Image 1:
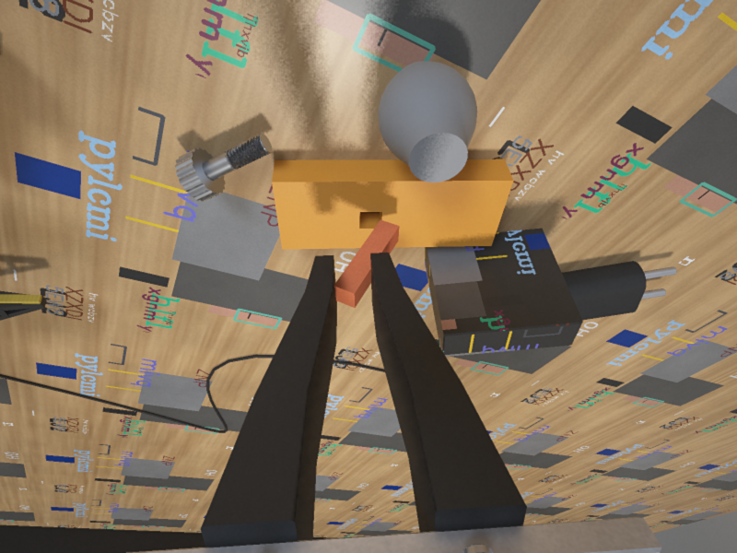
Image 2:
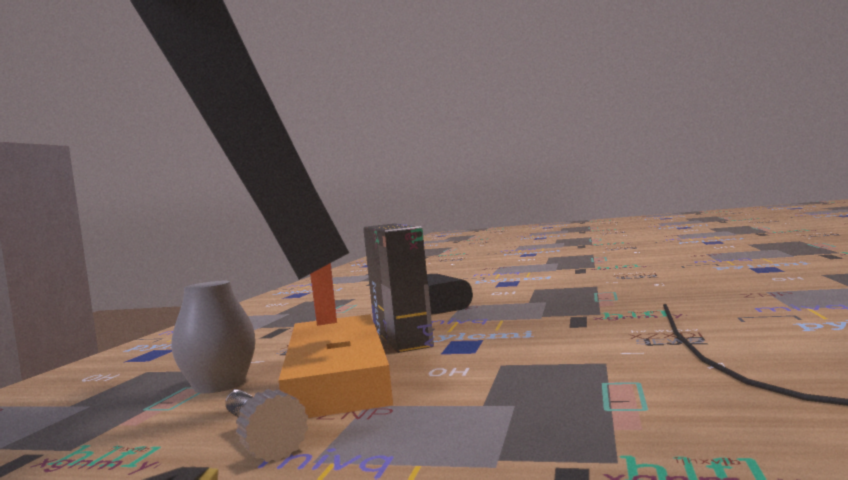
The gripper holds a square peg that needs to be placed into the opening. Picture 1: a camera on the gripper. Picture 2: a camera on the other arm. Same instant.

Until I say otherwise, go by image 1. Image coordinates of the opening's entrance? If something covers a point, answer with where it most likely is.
(370, 220)
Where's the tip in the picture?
(389, 230)
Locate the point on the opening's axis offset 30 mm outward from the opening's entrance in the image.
(375, 272)
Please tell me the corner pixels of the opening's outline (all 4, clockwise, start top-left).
(360, 212), (382, 212), (381, 228), (359, 228)
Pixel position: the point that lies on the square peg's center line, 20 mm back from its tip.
(367, 262)
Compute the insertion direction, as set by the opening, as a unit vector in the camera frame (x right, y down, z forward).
[-0.06, -0.76, 0.65]
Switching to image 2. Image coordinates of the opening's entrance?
(338, 344)
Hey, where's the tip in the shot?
(326, 317)
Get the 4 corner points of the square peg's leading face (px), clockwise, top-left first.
(315, 312), (335, 310), (337, 322), (316, 325)
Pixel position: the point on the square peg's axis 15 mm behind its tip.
(322, 289)
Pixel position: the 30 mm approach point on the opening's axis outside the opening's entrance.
(330, 272)
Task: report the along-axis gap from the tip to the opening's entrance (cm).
1.0
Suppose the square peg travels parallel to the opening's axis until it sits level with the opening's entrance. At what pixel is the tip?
(328, 342)
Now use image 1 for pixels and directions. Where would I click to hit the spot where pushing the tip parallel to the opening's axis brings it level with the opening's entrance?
(387, 213)
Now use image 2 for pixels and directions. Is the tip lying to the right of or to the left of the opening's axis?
left
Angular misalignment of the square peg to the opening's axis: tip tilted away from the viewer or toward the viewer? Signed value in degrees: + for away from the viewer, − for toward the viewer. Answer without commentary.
30
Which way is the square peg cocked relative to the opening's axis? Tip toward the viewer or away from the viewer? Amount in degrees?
30° away
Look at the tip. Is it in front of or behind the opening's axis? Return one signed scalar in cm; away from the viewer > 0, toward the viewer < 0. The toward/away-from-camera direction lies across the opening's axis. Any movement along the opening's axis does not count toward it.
0.7
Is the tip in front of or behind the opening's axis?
behind
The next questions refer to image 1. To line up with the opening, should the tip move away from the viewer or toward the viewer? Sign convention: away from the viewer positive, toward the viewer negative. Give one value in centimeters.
0.3
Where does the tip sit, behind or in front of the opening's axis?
in front
